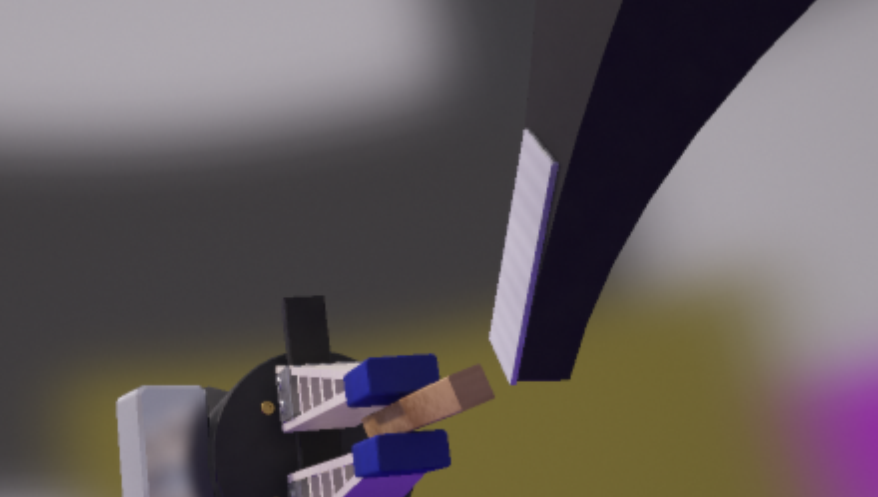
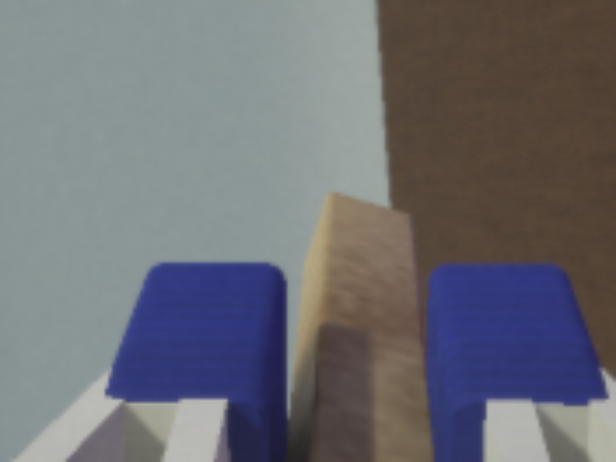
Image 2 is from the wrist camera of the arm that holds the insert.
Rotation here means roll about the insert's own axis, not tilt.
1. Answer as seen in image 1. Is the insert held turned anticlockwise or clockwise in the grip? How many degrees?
17° anticlockwise
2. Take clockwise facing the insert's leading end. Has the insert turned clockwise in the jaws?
No
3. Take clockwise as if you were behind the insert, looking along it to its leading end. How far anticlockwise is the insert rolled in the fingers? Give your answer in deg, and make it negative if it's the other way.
-17
